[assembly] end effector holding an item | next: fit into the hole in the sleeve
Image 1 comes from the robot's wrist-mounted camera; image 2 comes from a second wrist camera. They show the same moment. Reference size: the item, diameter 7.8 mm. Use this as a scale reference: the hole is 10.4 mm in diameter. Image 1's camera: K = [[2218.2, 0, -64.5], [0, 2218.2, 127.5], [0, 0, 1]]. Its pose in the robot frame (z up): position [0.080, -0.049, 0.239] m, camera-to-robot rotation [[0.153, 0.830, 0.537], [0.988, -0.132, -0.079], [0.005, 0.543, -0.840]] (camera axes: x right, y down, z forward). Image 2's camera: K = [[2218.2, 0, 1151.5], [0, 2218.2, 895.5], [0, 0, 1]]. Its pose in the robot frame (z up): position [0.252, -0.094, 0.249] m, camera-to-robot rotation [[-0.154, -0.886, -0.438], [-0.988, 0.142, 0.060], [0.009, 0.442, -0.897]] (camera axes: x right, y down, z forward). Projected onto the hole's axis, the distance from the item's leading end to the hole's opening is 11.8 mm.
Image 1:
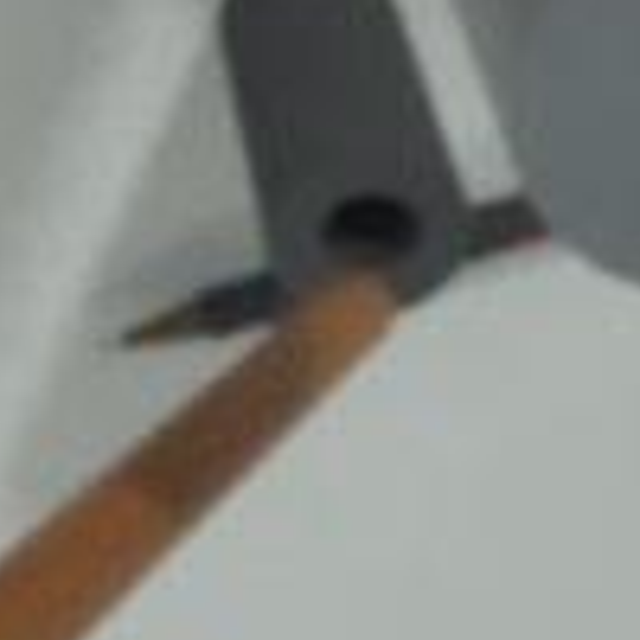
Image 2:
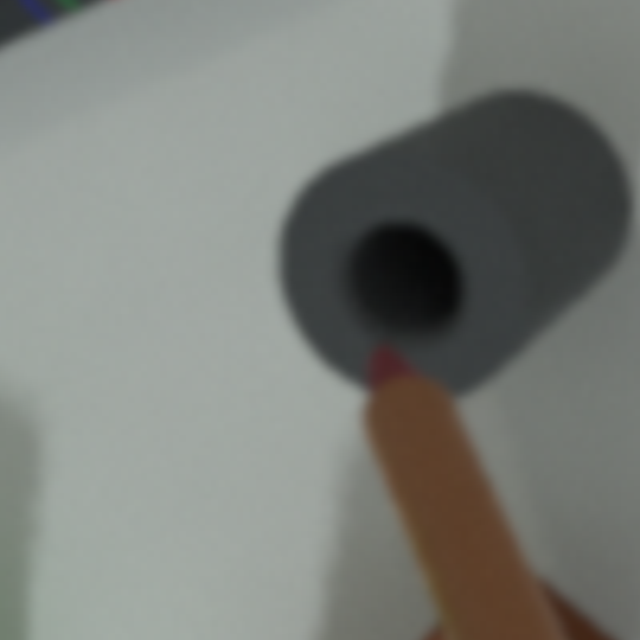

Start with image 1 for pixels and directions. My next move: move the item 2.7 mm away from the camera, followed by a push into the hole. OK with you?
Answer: Not yet. Tilt the item's tail end 17° right and 29° away from the camera, pivoting on its leading end. Then make that move, and slide it straight in.
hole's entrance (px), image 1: (369, 237)
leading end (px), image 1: (385, 284)
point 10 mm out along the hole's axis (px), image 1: (386, 294)
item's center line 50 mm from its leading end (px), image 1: (235, 421)
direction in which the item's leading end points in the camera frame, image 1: [0.43, -0.16, 0.89]
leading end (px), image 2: (375, 339)
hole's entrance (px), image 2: (403, 280)
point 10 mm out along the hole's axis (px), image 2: (369, 303)
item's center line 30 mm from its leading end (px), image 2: (465, 545)
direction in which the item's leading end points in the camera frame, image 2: [-0.44, -0.68, 0.59]
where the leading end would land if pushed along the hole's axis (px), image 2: (415, 310)
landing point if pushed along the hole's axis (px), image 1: (366, 217)
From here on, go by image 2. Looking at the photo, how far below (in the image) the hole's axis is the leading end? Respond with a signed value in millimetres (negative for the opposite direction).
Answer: 2.6
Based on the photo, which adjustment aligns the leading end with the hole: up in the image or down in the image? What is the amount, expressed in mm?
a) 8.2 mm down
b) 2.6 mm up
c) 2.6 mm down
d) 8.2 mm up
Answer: b
